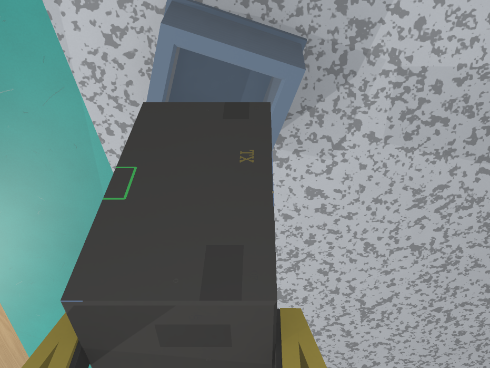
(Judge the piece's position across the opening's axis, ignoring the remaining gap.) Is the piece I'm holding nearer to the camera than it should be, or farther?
It's nearer than it should be.
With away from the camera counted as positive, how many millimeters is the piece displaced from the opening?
-8.6 mm
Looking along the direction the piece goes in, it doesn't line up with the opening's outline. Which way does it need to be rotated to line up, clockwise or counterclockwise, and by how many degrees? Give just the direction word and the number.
clockwise 18
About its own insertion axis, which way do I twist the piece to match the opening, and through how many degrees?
Clockwise, through 18 degrees.
